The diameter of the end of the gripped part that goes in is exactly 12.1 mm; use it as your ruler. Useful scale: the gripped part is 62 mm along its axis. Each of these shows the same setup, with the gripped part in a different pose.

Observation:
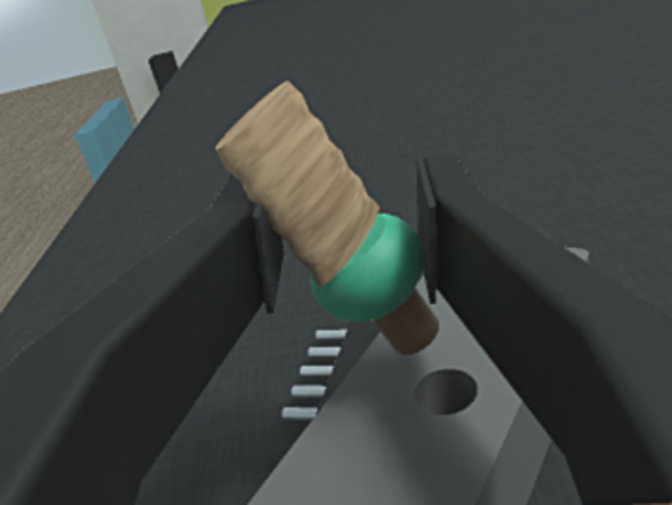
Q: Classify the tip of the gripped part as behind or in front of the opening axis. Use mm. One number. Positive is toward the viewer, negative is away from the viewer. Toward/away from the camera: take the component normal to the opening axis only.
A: -9.8
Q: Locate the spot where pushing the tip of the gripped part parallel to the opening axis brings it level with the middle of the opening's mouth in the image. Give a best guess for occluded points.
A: (423, 364)

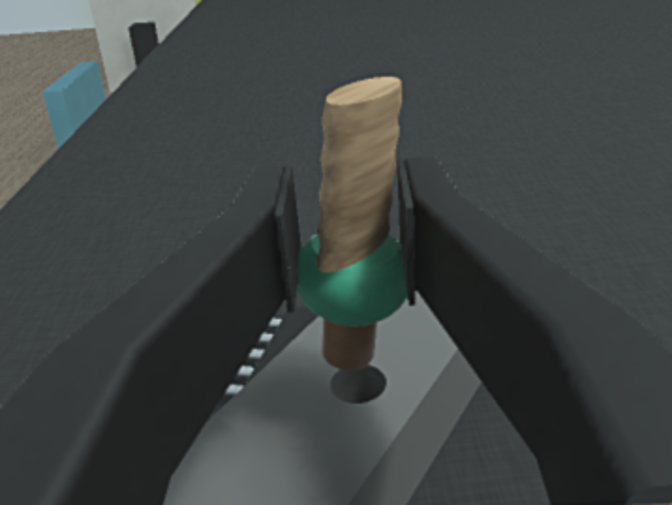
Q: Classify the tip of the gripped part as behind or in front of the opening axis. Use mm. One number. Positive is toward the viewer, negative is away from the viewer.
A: 4.4
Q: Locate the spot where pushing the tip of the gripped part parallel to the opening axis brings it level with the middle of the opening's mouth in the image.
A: (351, 396)

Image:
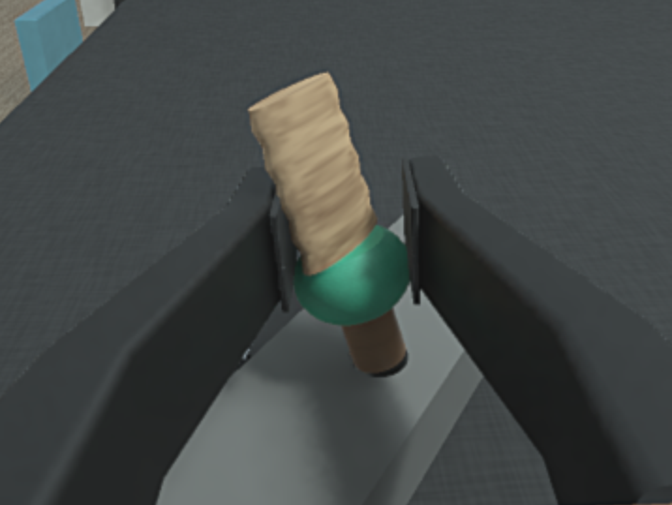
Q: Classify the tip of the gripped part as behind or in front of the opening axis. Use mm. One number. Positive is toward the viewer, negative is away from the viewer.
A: 4.1
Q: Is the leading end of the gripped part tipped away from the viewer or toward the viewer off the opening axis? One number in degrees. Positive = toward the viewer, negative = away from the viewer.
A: 9.2
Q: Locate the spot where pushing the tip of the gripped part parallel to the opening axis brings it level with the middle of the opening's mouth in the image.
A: (379, 368)

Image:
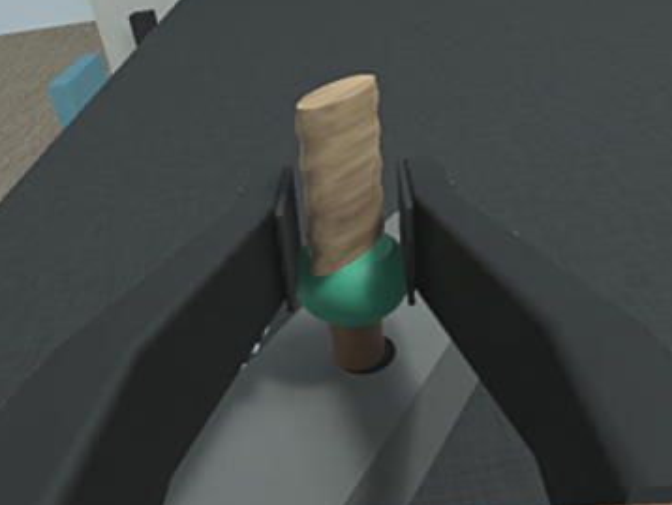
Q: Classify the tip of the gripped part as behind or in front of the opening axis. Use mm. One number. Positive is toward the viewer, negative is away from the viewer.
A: 0.4
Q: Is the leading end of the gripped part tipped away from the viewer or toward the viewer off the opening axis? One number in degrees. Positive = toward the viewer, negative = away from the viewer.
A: 1.8
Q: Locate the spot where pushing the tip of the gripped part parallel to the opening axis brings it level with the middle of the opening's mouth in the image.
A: (358, 355)

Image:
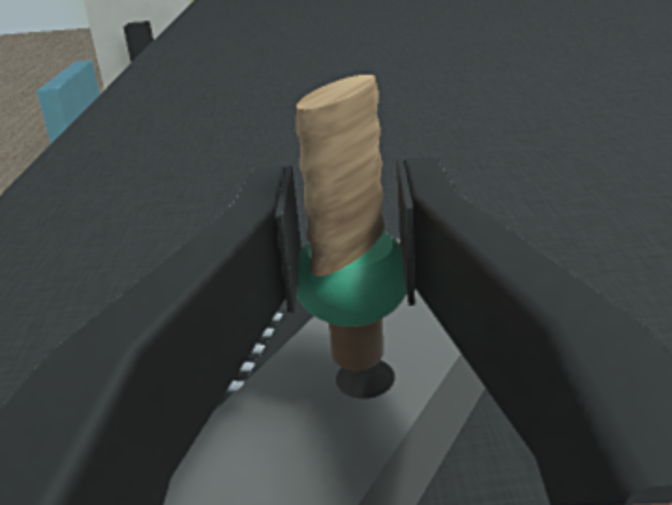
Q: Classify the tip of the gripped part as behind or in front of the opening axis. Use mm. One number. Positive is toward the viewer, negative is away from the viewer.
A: -0.9
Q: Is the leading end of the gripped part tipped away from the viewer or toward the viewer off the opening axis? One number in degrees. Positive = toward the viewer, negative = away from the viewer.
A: 0.0
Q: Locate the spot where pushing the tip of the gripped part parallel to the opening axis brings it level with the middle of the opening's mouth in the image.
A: (359, 375)

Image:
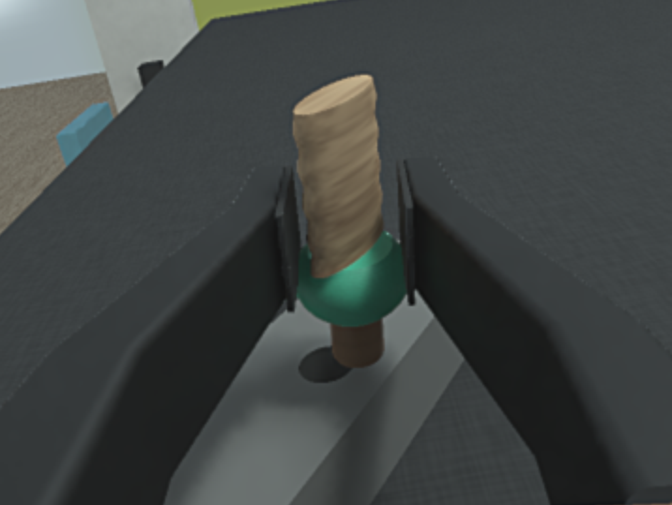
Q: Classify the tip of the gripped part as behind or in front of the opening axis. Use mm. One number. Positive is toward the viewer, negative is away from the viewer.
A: 5.5
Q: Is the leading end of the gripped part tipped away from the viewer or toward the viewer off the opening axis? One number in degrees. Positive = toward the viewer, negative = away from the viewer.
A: -4.6
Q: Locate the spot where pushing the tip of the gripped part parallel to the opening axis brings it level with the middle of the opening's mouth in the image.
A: (362, 371)
